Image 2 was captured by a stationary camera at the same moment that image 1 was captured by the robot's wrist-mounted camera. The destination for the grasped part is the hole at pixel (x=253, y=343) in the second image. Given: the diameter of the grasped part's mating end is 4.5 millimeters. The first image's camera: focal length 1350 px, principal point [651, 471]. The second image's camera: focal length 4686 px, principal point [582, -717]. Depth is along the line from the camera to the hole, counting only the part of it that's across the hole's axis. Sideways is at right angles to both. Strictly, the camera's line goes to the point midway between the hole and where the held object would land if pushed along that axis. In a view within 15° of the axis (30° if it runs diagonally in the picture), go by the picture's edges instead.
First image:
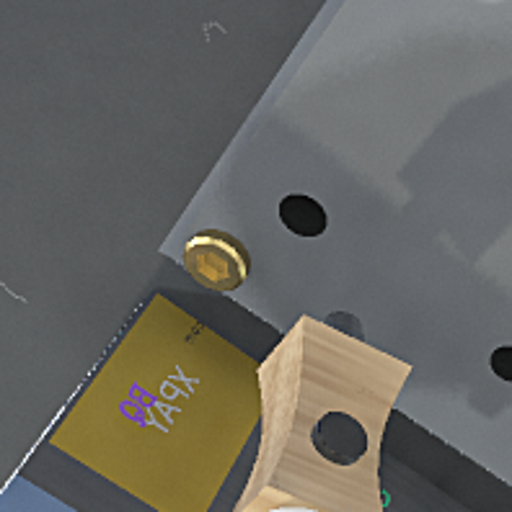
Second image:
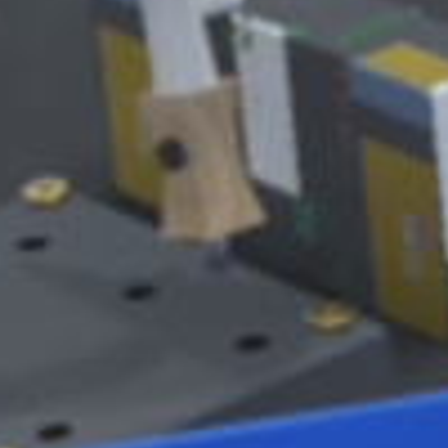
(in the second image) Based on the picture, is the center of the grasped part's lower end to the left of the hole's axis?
yes

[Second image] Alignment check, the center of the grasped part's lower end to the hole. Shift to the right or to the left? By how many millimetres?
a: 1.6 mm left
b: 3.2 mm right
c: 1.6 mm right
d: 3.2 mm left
b

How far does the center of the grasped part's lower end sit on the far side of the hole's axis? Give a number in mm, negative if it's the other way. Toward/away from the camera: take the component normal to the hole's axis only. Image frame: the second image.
8.9

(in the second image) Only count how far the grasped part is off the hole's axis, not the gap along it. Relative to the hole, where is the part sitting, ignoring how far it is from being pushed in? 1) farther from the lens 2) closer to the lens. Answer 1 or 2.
1

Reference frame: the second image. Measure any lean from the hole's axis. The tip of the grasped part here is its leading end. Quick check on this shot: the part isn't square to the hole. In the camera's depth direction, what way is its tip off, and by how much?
Toward the camera, 12°

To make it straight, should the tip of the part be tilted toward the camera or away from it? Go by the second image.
The tip should be tilted 12° away from the camera.

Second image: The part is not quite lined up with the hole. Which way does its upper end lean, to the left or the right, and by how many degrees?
To the left, 5°
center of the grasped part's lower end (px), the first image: [343, 324]
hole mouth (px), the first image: [303, 215]
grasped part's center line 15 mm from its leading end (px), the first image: [321, 438]
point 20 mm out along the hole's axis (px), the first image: [230, 328]
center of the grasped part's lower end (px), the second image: [221, 269]
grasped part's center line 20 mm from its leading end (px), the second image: [194, 131]
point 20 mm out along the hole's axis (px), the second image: [238, 211]
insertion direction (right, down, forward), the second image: [0.09, 0.97, 0.22]
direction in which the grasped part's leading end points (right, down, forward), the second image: [0.19, 0.98, 0.01]
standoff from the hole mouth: 7.7 mm
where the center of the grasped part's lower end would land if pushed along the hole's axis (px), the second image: [227, 319]
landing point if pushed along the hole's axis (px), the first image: [365, 282]

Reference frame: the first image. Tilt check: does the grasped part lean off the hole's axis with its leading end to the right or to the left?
left

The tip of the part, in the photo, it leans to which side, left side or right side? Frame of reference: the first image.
left
